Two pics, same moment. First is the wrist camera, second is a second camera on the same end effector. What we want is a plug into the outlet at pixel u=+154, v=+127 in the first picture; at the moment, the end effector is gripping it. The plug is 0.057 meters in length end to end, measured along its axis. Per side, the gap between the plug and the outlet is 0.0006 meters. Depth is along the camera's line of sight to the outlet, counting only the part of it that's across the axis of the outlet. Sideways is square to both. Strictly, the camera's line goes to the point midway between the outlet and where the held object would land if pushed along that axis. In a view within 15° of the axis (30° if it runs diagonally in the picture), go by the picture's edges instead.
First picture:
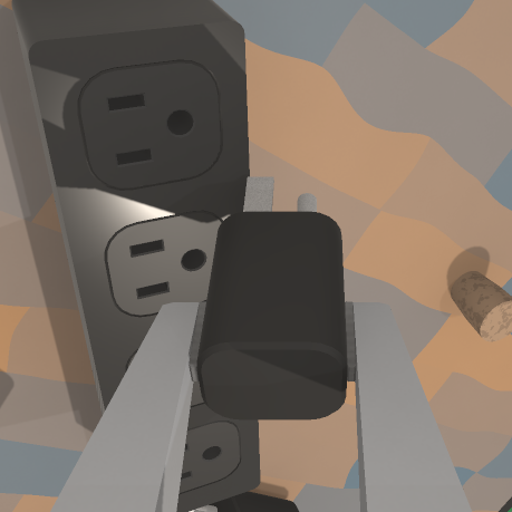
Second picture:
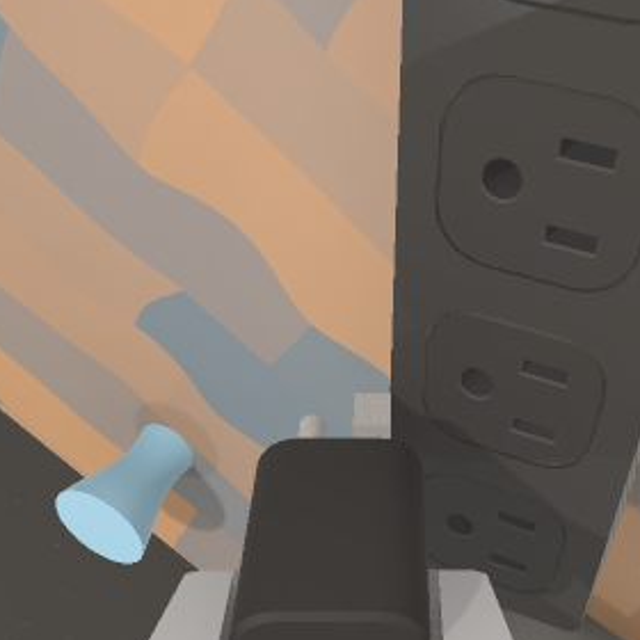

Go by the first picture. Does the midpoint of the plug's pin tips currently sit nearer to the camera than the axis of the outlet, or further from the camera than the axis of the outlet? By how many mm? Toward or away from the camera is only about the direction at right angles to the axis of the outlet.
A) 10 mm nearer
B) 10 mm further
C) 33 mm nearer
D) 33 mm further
D
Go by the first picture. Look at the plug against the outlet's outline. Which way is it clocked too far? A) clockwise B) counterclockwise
B
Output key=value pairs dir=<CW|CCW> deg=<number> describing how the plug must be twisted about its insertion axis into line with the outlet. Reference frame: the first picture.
dir=CW deg=3
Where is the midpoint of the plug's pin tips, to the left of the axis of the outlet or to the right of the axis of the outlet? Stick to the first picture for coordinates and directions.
Right
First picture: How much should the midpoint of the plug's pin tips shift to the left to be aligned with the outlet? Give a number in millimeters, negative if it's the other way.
15
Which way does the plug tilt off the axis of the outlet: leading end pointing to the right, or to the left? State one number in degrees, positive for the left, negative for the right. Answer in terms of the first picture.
-24
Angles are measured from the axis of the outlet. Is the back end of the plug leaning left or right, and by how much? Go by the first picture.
Left, 24°
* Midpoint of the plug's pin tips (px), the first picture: (283,199)
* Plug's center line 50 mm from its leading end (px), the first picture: (274,356)
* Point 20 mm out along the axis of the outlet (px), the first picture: (178,167)
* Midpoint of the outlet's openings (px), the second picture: (486,535)
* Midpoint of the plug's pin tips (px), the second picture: (345,423)
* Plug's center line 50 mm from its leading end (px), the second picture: (333,632)
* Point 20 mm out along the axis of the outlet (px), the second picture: (449,611)
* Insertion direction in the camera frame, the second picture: [0.40, -0.69, 0.60]
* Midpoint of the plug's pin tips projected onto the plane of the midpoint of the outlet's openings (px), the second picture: (354,410)
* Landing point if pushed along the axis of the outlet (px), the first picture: (277,192)
